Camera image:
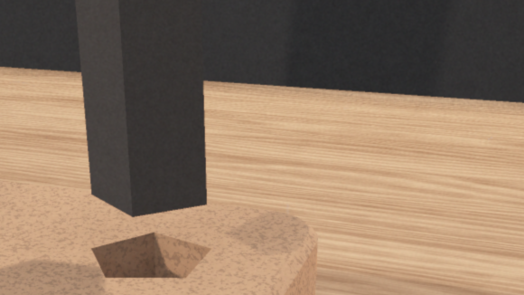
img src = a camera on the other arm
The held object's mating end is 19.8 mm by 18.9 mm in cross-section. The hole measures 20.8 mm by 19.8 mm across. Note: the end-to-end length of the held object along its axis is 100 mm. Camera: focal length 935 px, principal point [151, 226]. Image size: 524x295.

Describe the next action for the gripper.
Tilt the held object's rear end 3° to the far side, pivoting on its tip. Roll it 21° clockwise, as seen from its rear end. Move the held object 1.1 mm left and 0.7 mm to the near side. Then guide it straight in.
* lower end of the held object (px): [154, 192]
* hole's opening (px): [149, 256]
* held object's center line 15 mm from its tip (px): [149, 104]
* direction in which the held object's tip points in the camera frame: [0.05, 0.91, 0.41]
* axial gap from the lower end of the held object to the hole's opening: 11.1 mm
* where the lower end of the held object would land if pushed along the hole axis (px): [156, 254]
